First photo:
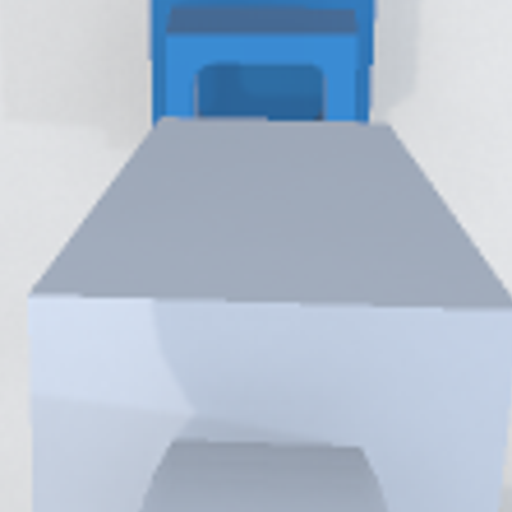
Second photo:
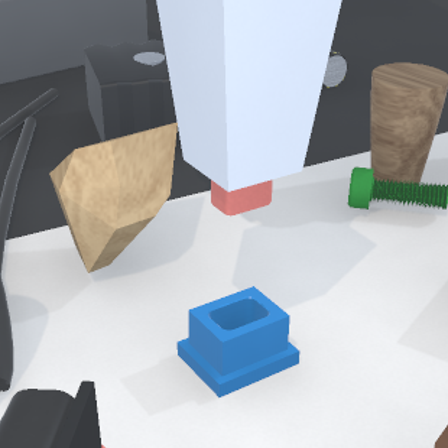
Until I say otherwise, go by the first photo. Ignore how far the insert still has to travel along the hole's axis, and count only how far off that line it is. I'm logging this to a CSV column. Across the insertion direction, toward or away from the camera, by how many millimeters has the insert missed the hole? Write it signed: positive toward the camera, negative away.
2.0

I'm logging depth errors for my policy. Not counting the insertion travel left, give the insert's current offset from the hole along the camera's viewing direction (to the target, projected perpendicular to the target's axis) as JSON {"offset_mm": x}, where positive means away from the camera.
{"offset_mm": -2.0}

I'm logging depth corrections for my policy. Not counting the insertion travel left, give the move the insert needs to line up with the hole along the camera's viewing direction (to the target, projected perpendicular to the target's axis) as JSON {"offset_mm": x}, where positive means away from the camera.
{"offset_mm": 2.0}

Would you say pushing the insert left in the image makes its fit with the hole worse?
No

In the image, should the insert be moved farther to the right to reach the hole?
No
